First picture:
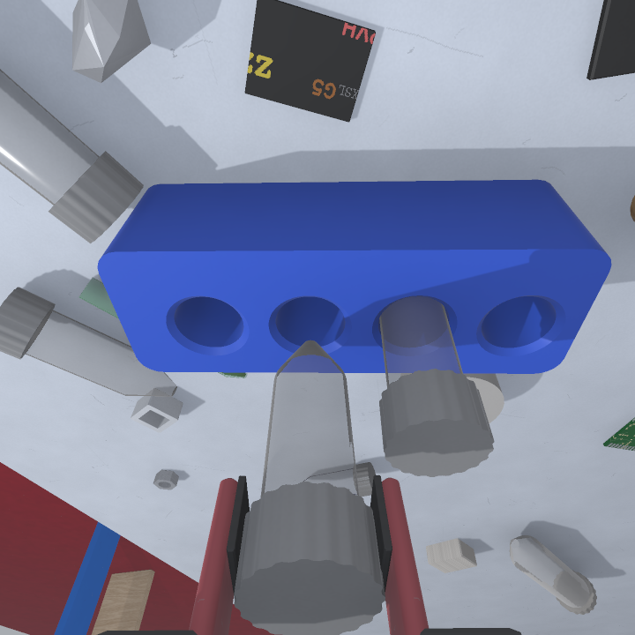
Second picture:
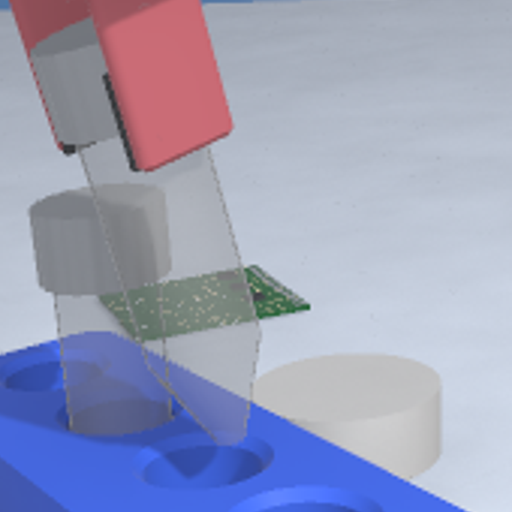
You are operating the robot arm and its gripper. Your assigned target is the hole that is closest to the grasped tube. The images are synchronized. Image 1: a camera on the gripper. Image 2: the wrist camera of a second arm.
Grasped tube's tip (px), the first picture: (310, 346)
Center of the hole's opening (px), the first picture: (310, 327)
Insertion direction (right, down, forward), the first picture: [0.03, -0.67, 0.74]
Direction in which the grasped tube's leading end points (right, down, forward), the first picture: [-0.01, -0.52, 0.86]
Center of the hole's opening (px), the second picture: (201, 459)
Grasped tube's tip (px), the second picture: (231, 439)
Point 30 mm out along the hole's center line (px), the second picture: (187, 300)
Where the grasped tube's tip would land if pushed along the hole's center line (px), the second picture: (231, 449)
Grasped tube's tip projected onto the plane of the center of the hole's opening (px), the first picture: (310, 342)

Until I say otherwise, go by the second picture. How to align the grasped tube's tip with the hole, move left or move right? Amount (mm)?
6 mm left

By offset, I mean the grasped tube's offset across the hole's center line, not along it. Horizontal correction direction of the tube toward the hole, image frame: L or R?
L

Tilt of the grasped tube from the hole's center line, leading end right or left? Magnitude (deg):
11° right

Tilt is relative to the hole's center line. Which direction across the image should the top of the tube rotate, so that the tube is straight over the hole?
Right

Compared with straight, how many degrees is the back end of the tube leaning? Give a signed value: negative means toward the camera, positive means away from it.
-3°

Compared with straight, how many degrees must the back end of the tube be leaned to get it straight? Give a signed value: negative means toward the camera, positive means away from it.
+3°

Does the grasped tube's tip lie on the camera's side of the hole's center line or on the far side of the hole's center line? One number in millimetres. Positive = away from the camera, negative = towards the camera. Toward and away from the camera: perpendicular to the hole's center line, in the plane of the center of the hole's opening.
3

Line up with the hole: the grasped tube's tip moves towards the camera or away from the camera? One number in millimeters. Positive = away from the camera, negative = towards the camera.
-3
